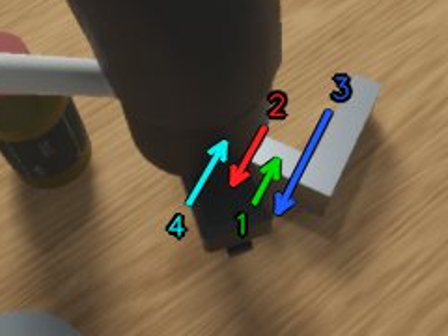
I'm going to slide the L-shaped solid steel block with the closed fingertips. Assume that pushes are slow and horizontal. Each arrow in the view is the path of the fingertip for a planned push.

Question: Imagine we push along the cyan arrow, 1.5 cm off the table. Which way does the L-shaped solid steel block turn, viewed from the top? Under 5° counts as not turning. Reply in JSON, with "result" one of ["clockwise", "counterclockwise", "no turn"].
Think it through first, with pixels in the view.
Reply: The push goes from (189, 203) to (224, 142).
In the view, it goes mostly up.
The center of mass is at (307, 152).
The push's line passes left of the center of mass.
Pushing up, left of the center of mass, turns it clockwise.
Answer: {"result": "clockwise"}
